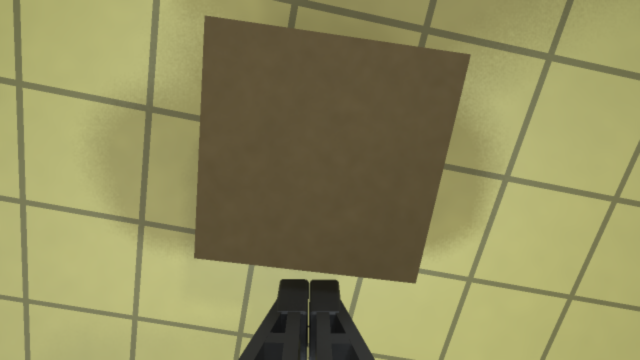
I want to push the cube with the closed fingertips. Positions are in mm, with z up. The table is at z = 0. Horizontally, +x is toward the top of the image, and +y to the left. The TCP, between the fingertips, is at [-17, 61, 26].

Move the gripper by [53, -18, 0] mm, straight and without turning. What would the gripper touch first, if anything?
The cube

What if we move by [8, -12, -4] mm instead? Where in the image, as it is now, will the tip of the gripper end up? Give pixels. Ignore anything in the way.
[349, 270]

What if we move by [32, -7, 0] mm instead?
[336, 194]

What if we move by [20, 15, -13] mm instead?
[257, 217]

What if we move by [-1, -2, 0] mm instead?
[316, 303]
